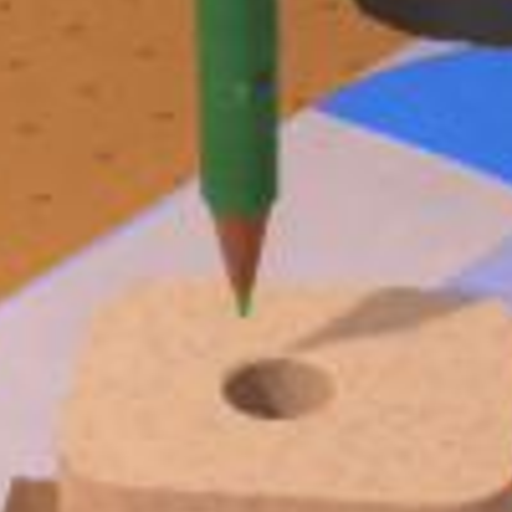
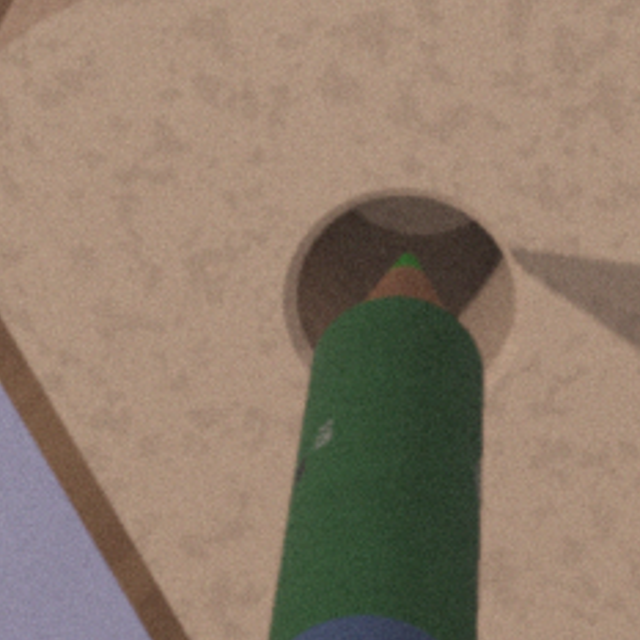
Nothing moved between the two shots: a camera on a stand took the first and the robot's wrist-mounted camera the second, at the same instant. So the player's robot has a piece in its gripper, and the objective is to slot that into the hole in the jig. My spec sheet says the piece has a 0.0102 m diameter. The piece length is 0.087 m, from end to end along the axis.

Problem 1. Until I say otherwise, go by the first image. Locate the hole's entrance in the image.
(280, 384)

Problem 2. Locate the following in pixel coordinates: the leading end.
(243, 315)

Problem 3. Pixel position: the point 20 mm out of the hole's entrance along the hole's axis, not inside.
(278, 256)

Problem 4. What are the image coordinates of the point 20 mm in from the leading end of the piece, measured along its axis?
(240, 184)

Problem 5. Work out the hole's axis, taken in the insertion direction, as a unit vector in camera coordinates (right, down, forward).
[0.02, 0.78, 0.62]

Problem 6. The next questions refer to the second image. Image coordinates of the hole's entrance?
(405, 303)

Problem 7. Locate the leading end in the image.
(408, 261)

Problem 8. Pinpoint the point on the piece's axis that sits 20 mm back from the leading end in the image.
(396, 387)

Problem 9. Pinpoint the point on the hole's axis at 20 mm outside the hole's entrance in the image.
(393, 427)

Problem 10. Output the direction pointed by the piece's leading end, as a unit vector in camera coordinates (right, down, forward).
[0.03, -0.25, 0.97]

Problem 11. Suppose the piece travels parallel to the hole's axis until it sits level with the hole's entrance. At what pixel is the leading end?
(412, 215)

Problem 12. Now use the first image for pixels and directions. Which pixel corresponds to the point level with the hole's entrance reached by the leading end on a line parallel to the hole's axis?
(244, 368)

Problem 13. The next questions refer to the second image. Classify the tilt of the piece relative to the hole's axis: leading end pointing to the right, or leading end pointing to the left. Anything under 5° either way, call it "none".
none

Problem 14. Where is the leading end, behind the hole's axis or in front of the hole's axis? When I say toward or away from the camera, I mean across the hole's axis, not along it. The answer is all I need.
In front

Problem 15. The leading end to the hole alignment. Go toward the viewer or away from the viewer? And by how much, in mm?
6 mm away

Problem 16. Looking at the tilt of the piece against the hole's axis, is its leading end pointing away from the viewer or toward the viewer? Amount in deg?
0°
